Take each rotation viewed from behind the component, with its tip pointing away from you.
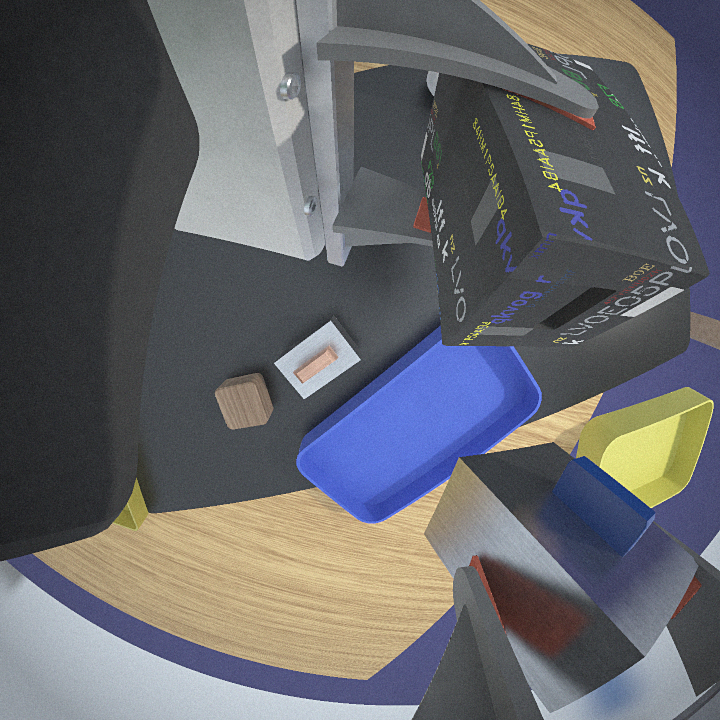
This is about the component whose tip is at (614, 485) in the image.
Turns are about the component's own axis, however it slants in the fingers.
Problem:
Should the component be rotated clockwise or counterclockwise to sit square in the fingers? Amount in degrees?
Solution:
Counterclockwise, 20°
